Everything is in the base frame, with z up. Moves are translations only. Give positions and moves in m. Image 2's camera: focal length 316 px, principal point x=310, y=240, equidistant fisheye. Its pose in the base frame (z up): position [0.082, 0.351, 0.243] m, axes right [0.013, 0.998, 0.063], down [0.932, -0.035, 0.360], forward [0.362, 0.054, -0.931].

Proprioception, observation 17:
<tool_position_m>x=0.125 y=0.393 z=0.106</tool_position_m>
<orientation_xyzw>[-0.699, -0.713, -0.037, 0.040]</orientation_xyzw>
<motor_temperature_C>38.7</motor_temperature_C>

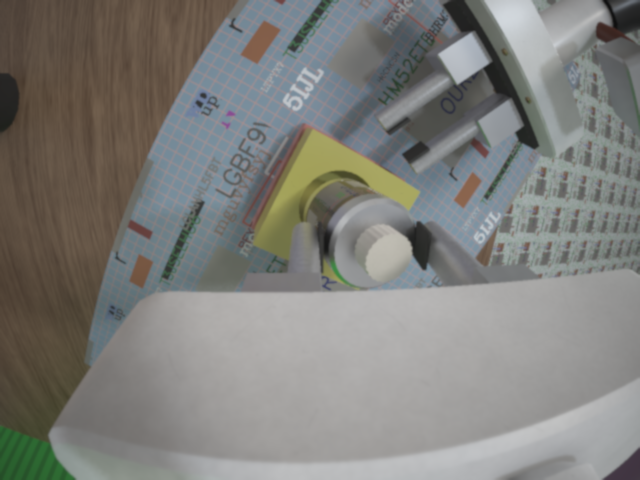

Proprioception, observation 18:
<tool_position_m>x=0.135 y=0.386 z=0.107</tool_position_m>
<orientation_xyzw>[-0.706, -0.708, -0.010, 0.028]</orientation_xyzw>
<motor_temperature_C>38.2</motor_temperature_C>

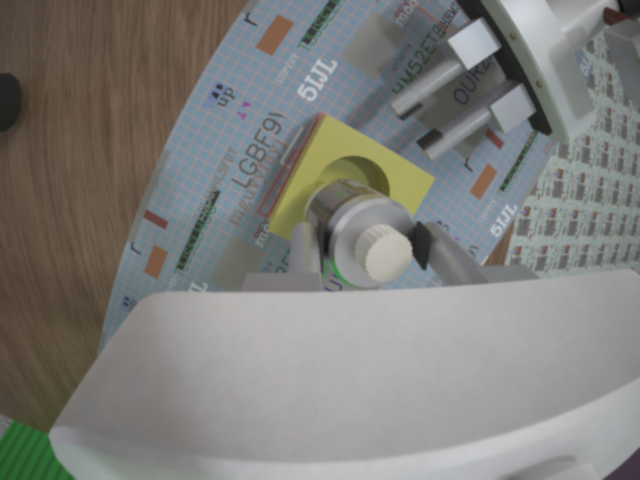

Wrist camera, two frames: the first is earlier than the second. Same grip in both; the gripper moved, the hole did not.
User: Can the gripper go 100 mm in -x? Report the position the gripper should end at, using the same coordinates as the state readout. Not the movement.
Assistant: x=0.035 y=0.386 z=0.107
